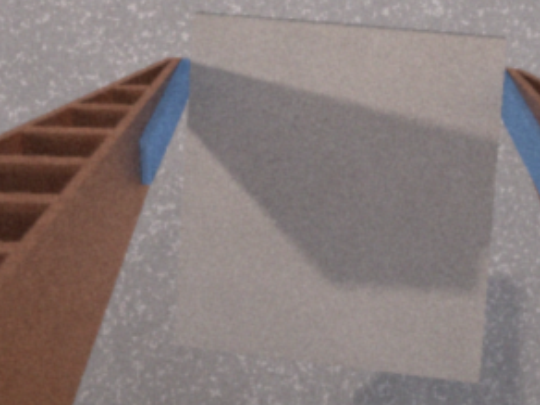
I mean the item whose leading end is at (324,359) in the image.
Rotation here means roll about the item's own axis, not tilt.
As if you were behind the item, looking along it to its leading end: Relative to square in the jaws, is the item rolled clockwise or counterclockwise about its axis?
clockwise
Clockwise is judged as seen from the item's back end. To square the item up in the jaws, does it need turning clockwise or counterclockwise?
counterclockwise
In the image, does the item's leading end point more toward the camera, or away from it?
away
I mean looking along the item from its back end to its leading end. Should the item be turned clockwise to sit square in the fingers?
no
